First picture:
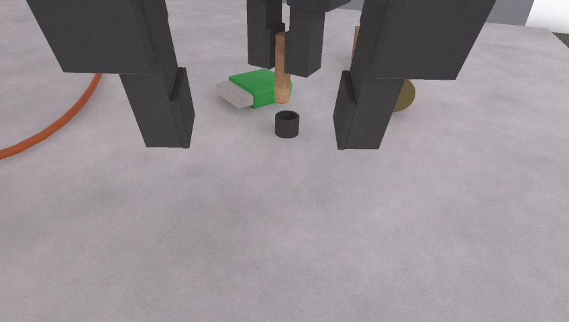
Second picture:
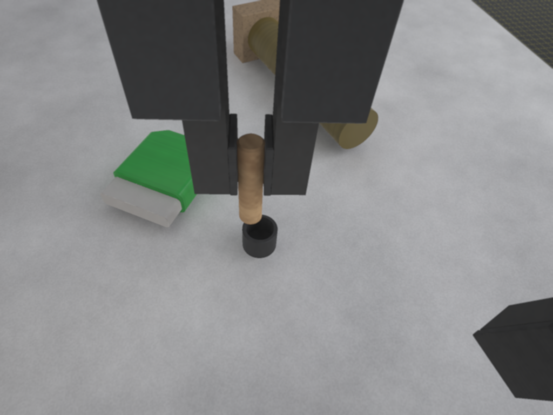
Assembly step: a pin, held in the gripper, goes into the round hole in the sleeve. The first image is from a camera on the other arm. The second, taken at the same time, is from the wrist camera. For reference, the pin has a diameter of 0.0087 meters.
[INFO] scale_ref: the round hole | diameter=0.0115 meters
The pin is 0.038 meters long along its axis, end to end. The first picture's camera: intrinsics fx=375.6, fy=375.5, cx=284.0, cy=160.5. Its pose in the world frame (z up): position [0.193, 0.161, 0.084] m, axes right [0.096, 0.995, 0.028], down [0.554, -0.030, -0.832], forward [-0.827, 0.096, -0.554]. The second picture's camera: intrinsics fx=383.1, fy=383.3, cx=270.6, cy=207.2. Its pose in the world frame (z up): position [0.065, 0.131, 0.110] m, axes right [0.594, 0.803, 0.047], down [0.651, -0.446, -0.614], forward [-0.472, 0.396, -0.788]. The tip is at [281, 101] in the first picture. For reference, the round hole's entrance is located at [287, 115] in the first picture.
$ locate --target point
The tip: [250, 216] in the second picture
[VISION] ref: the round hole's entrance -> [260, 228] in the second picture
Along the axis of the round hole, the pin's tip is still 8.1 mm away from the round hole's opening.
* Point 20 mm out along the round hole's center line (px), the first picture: [288, 83]
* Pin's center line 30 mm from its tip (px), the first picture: [283, 49]
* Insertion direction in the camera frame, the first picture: [-0.03, 0.83, 0.55]
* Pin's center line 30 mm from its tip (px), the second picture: [250, 160]
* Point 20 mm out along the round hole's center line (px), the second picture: [261, 196]
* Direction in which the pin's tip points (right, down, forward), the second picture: [-0.05, 0.61, 0.79]
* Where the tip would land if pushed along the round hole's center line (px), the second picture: [250, 228]
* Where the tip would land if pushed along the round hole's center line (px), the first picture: [281, 113]

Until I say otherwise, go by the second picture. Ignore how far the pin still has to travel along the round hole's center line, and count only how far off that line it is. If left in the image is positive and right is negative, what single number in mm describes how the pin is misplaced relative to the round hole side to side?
+3.9 mm

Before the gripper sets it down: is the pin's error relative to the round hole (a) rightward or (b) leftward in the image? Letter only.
b

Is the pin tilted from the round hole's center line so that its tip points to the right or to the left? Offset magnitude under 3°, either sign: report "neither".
neither
